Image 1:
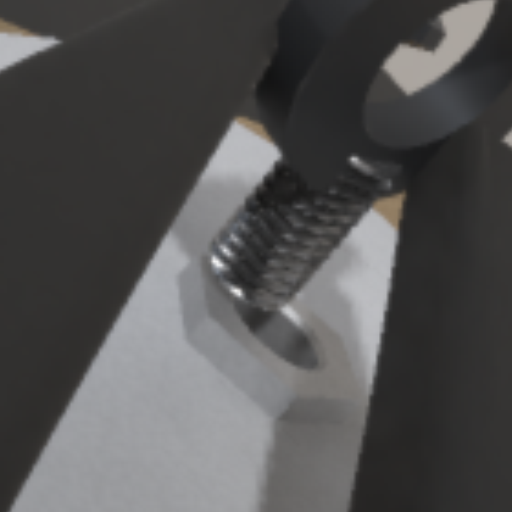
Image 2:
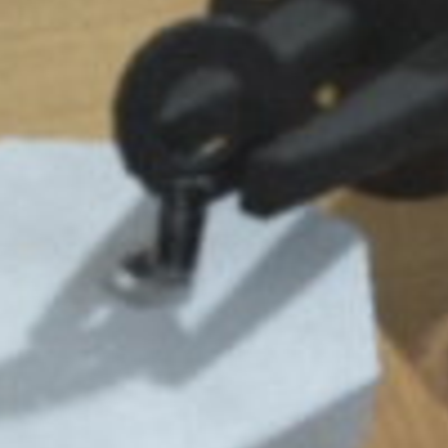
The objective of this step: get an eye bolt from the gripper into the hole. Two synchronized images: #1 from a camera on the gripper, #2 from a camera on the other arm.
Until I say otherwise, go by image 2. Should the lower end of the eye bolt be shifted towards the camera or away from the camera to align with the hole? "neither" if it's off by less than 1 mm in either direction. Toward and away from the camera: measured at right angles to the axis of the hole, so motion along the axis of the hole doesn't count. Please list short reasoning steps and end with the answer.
Image 2: tip at [173, 266], hole at [150, 264]
Image 1: tip at [247, 275], hole at [279, 327]
Let g be the gap along the axis, d the offset away from image 2's camera, and s the offset to the right in image 2
s ≈ 4.5 mm
In image 2 it looks -0.2 mm out along the axis: 0.85 g + 0.53 d - 0.01 s = -0.2
In image 1 it looks 1.7 mm out along the axis: 0.92 g - 0.29 d - 0.25 s = 1.7
Solving: g = 2.0 mm, d = -3.5 mm
Answer: Away
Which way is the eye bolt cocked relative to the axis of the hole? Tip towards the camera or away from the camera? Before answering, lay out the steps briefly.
If it were straight, the eye bolt would be seen about 58° from end-on
It's seen about 65° from end-on
Its rear end leans 65 - 58 = 7° away from the camera, so its tip points towards the camera
Answer: Towards
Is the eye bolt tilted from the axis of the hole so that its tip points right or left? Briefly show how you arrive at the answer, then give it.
Tip at [173, 266]
30 mm back along its center line: [200, 113]
If it were straight, that would be at [180, 119]
The difference has a component of 20.7 px right
At about 5.62 px/mm, that's 20.7 / 5.62 = 3.7 mm
Its rear end leans asin(3.7 / 30) = 7° that way, so its tip points left
Answer: Left
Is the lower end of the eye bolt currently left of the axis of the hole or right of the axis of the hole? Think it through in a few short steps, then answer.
Tip at [173, 266], hole at [150, 264]
Gap along the axis ≈ 2.0 mm
Pushed straight in, it lands at [172, 274]
Its miss has a component of 22.7 px right
Scale that way ≈ 5.02 px/mm
Offset = 22.7 / 5.02 = 4.5 mm
Answer: Right
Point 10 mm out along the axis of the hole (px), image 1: [343, 257]
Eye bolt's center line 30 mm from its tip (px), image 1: [433, 52]
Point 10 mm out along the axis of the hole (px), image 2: [151, 220]
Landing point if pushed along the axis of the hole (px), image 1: [235, 288]
